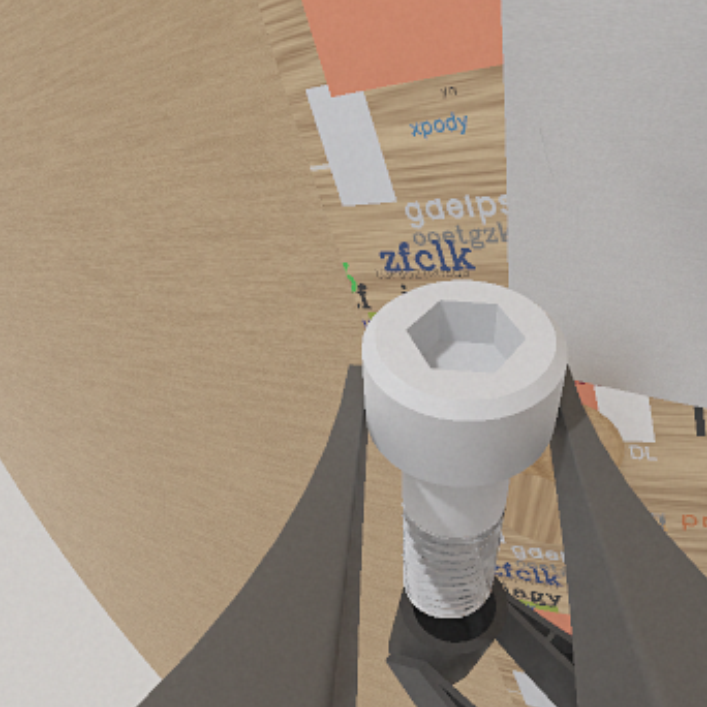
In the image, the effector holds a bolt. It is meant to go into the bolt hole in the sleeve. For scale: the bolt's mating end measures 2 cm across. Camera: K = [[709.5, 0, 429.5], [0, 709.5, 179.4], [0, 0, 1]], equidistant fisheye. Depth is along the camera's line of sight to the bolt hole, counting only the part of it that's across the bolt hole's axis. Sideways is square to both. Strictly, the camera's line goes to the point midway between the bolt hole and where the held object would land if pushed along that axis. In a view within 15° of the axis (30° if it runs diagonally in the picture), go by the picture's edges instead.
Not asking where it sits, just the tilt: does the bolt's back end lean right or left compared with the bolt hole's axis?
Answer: left

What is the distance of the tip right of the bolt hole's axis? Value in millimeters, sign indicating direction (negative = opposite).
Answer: -3.6

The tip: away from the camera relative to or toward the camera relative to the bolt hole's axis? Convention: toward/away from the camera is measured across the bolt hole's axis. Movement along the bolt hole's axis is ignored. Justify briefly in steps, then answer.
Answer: Tip at (447, 582), bolt hole at (454, 604)
Gap along the axis ≈ 23.2 mm
Pushed straight in, it lands at (434, 612)
Its miss has a component of 15.3 px toward the camera
Scale that way ≈ 3.58 px/mm
Offset = 15.3 / 3.58 = 4.3 mm
So: toward
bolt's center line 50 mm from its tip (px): (458, 445)
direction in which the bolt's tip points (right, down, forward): [-0.02, 0.87, 0.48]
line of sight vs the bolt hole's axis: 20°
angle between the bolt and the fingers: 90°
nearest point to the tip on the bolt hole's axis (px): (469, 573)
